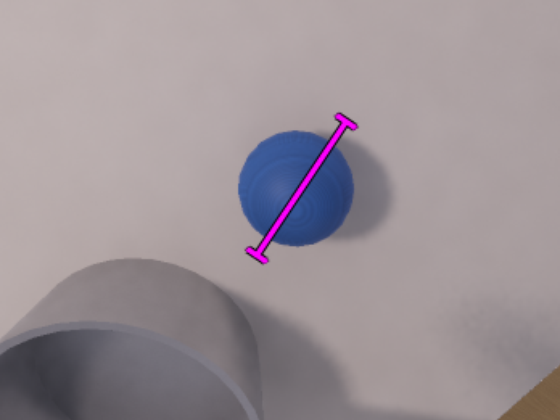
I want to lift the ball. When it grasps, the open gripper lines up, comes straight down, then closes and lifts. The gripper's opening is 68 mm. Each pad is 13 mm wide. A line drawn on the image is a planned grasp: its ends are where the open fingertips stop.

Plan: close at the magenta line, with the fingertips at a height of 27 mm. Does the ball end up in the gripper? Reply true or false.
true
